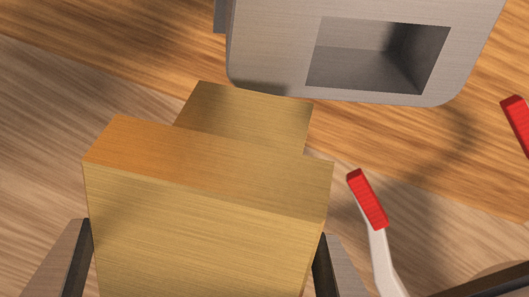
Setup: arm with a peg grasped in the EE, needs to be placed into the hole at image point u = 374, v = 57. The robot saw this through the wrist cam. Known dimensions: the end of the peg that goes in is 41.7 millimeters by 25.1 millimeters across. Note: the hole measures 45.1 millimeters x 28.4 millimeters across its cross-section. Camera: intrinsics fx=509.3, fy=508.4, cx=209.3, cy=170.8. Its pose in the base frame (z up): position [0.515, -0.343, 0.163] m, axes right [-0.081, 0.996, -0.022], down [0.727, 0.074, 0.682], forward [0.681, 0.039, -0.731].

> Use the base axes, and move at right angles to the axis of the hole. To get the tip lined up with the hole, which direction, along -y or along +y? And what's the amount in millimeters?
42 mm +y

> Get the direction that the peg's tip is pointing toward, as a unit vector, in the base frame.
[0.03, 0.26, -0.97]

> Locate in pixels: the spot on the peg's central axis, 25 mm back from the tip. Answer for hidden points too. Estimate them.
(235, 161)

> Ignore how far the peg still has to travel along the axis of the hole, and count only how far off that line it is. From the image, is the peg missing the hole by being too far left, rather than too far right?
Yes

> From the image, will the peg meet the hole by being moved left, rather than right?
No

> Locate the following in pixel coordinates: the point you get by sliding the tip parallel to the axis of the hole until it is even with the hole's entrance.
(250, 100)

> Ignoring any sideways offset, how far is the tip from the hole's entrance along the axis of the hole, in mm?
13 mm

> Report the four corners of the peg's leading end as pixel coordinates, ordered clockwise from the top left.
(199, 79), (314, 103), (301, 158), (196, 135)

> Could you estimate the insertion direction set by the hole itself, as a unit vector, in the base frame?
[0.00, 0.00, -1.00]

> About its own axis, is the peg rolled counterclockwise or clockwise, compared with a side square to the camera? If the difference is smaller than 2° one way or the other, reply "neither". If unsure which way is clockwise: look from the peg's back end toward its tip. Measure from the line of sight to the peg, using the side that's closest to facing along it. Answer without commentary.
Counterclockwise

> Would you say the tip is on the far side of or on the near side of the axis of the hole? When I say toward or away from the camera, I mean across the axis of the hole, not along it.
Far side

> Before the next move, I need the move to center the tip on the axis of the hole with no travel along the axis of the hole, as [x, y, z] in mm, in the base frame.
[-22.7, 42.2, 0.0]

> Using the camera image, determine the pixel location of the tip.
(251, 120)

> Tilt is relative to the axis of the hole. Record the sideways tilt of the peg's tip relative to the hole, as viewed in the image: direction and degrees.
Right, 13°

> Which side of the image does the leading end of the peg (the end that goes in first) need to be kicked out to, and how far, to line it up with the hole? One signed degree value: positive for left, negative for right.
13°

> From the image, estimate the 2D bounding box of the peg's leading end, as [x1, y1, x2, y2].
[196, 79, 314, 158]

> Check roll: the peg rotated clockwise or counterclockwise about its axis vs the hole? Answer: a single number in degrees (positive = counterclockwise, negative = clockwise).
1

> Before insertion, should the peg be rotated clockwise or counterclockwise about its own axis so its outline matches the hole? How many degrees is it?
1° clockwise

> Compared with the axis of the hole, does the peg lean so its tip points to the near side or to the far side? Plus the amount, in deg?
7° to the far side

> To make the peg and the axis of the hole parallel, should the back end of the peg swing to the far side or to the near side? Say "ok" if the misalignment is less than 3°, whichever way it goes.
Far side

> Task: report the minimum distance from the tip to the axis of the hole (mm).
48
